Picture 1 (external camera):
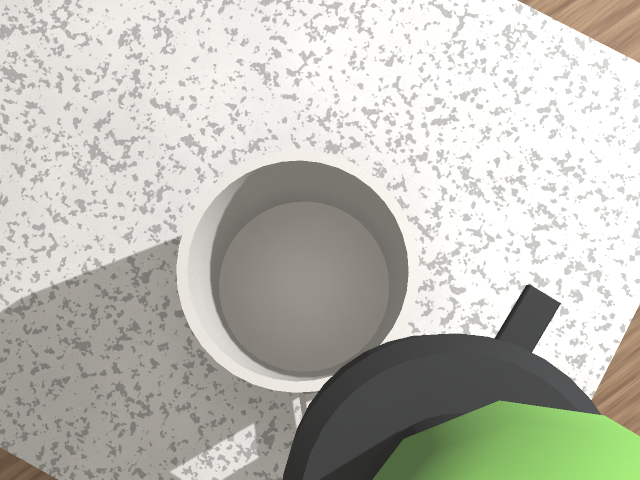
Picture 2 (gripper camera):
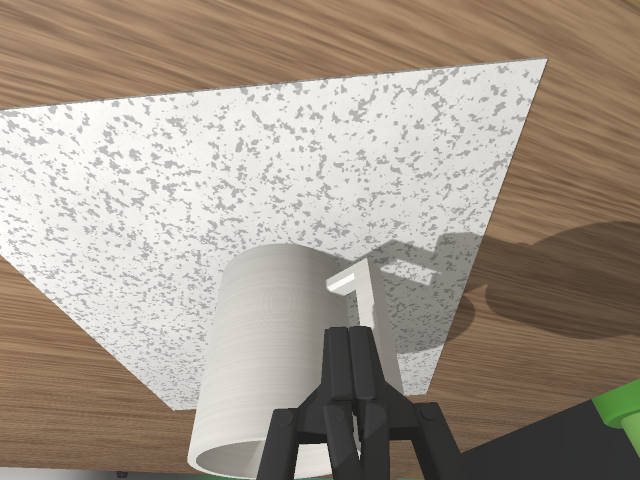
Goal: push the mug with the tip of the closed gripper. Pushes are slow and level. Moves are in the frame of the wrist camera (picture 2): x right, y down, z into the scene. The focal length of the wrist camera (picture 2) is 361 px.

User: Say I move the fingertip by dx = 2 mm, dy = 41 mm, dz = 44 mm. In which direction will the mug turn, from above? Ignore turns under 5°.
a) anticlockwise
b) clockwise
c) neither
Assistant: b

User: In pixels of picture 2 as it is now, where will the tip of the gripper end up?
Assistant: (345, 396)
